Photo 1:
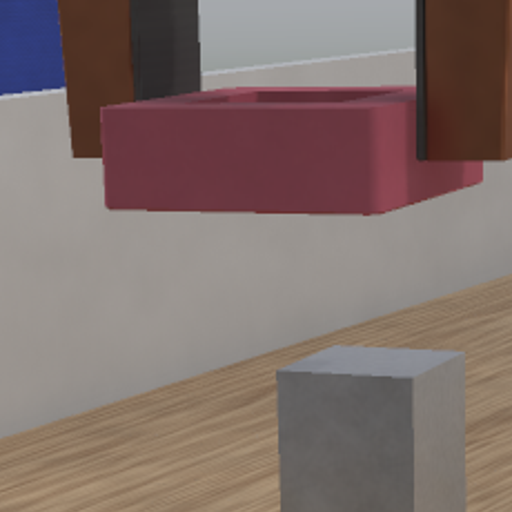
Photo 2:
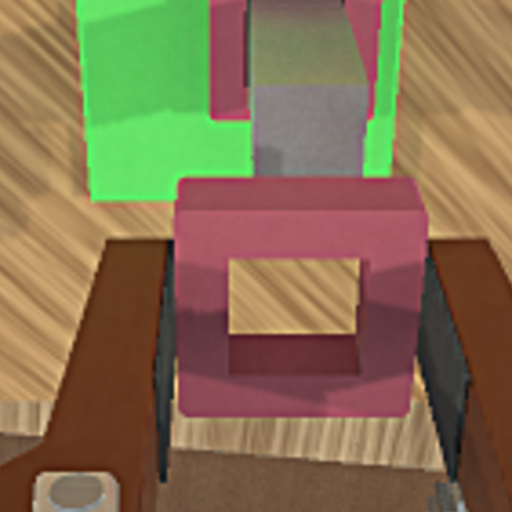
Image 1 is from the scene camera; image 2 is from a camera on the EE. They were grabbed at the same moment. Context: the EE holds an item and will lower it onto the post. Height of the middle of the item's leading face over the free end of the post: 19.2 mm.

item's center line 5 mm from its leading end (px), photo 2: [295, 299]

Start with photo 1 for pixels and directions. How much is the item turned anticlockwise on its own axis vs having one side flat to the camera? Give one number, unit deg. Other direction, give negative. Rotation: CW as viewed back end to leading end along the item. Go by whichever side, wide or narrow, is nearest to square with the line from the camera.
-25
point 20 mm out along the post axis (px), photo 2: [319, 199]
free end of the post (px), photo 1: [372, 360]
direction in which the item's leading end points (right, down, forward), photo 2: [0.00, -0.51, 0.86]
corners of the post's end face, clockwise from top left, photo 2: [253, 84], [369, 84], [362, 189], [252, 189]
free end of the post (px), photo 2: [309, 138]

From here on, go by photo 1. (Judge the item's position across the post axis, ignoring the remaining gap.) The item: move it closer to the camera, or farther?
Farther
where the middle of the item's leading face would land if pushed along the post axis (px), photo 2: [287, 215]
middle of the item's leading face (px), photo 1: [299, 195]
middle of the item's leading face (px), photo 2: [293, 279]
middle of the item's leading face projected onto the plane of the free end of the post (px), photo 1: [304, 379]
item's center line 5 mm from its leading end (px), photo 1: [297, 146]
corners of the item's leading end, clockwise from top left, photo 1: [99, 210], [232, 178], [487, 182], [378, 216]
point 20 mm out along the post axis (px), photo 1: [369, 176]

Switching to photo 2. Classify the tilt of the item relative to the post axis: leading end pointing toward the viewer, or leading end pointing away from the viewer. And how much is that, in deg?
0°

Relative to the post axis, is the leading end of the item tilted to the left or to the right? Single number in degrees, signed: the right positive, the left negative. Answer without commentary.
0
